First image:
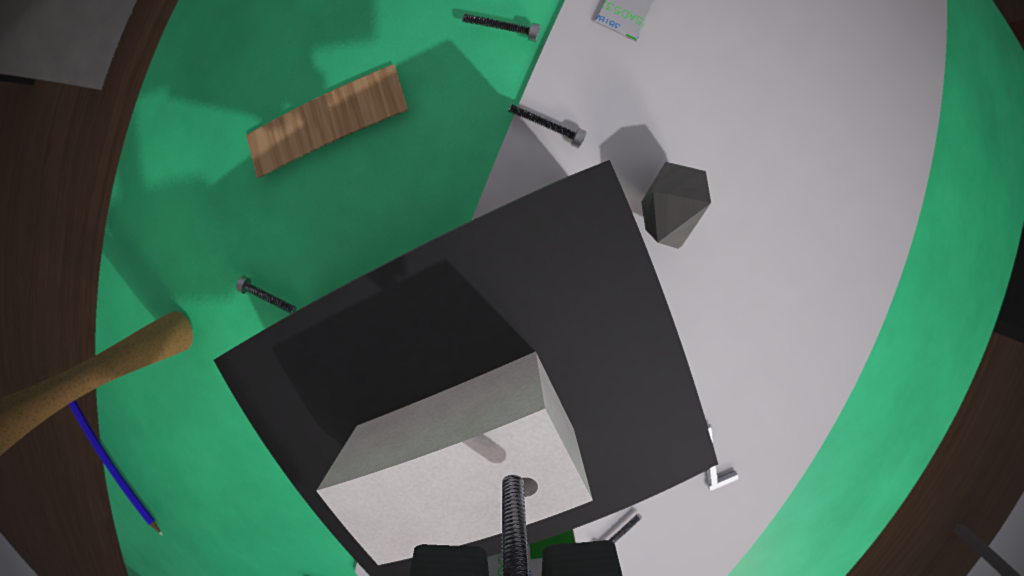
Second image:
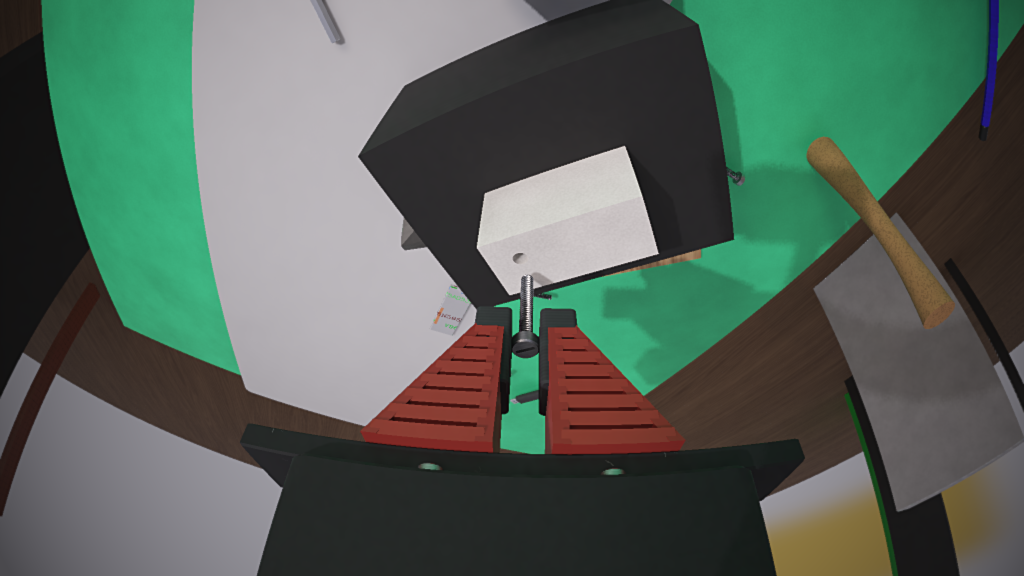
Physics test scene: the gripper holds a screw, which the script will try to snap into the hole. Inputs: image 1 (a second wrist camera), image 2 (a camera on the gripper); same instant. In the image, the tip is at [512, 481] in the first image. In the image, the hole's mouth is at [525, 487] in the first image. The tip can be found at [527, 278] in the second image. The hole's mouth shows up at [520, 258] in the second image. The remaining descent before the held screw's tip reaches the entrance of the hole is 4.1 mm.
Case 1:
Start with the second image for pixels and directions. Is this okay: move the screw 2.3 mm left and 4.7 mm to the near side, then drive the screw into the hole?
No. Swing the screw's back end 8° to the far side, pivoting on its tip. Then make that move, and slide it straight in.
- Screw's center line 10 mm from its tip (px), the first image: [513, 523]
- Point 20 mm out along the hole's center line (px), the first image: [529, 563]
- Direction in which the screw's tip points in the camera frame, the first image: [-0.03, -0.33, 0.94]
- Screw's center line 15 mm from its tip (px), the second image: [526, 311]
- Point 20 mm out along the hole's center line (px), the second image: [518, 307]
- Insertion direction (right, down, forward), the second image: [0.02, -0.74, 0.68]
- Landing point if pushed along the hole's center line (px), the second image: [527, 269]
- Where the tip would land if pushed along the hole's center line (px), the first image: [512, 468]

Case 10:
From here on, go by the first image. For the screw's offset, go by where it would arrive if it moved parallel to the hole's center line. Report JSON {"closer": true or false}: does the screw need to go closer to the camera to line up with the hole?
{"closer": false}

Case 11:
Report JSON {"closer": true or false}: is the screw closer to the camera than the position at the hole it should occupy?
{"closer": true}
